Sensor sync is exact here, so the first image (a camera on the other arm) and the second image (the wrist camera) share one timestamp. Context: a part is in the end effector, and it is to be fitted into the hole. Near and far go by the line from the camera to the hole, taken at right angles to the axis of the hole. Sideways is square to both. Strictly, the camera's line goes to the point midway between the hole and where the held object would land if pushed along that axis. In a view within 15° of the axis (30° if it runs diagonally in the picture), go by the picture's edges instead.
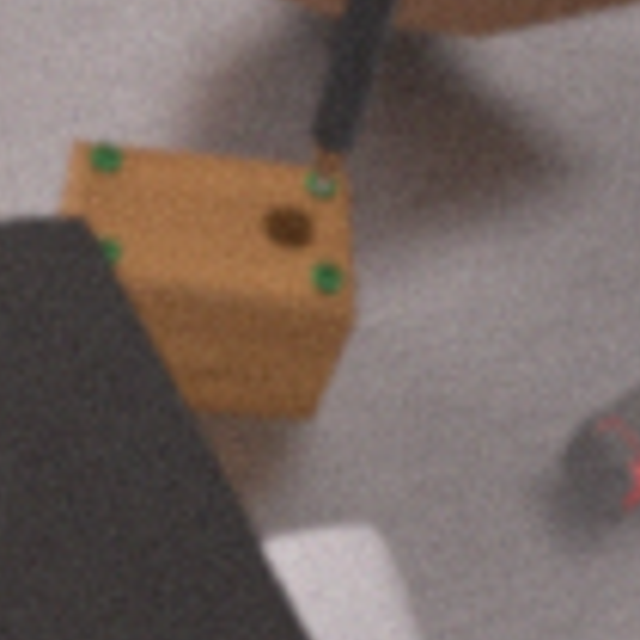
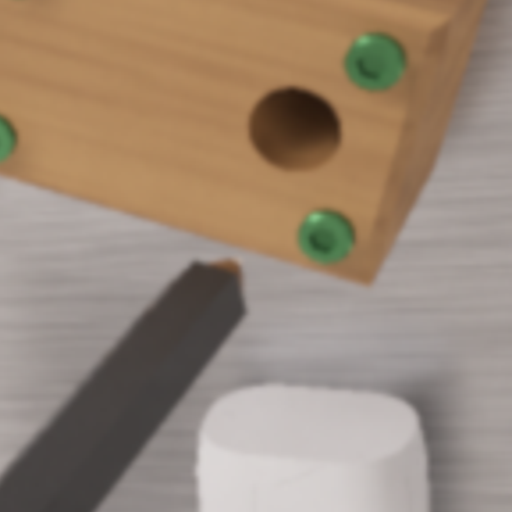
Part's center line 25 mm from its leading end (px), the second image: (160, 354)
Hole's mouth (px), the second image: (294, 130)
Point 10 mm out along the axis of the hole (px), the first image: (303, 188)
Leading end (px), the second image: (237, 260)
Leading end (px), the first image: (319, 190)
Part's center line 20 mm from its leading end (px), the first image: (347, 92)
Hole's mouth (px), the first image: (289, 227)

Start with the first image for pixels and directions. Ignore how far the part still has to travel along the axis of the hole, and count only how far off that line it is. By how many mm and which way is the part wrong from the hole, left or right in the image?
3 mm right

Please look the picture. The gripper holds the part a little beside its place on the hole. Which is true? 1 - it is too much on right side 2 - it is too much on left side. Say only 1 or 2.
1

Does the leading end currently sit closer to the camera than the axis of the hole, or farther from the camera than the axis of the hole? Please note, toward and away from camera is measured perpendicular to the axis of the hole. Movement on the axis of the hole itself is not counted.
Closer

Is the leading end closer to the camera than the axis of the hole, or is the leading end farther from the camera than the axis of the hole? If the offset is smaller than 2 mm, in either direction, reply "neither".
Closer
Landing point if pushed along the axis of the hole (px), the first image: (294, 258)
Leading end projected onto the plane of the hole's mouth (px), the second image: (285, 187)

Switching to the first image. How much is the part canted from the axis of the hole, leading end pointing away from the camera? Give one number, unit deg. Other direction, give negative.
-6

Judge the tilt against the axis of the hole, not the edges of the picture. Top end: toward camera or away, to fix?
toward

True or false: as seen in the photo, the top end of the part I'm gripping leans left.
True

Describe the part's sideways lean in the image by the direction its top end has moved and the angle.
Left, 3°

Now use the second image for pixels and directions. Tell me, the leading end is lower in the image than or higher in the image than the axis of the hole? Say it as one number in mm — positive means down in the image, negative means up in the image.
7
